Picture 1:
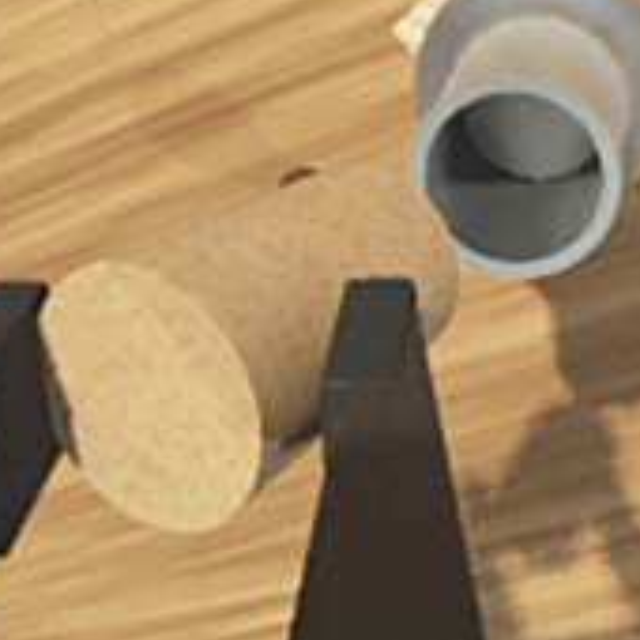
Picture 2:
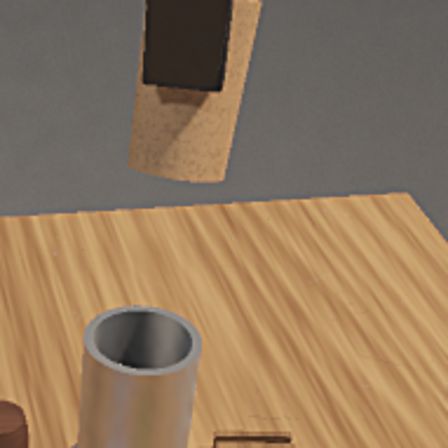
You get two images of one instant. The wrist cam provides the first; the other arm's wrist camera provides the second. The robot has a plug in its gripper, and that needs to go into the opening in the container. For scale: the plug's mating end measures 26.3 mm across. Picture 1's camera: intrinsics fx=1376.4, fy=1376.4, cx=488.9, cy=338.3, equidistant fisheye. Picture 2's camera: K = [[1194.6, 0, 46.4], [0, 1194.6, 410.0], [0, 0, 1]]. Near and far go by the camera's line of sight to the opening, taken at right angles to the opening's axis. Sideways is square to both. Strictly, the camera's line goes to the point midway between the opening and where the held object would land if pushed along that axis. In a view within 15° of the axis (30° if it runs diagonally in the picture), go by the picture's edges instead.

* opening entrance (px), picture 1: (513, 179)
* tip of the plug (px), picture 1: (367, 264)
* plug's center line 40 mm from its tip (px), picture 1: (160, 389)
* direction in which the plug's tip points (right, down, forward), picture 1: [0.43, -0.34, 0.83]
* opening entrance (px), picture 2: (142, 339)
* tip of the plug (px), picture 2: (175, 171)
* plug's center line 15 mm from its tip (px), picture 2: (185, 111)
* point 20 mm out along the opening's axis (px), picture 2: (149, 276)
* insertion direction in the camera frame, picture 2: [-0.03, 0.77, 0.64]
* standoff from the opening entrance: 44.1 mm
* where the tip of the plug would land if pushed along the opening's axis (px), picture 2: (160, 313)
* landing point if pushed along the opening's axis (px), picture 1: (425, 158)
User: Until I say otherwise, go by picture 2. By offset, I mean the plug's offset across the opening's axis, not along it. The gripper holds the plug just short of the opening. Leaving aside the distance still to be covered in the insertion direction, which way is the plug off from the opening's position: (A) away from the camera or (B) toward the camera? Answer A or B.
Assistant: A
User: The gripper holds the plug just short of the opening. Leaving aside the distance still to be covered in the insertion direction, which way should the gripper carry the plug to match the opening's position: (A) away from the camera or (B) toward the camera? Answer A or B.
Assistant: B
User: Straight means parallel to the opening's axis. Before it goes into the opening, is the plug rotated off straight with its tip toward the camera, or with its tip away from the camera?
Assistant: It's rotated with its tip toward the camera.
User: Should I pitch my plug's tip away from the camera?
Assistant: Yes.
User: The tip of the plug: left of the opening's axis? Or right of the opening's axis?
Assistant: right
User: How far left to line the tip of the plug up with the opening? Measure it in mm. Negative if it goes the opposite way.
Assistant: 4.0
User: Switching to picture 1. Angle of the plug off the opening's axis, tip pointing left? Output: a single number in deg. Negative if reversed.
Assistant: -18.1
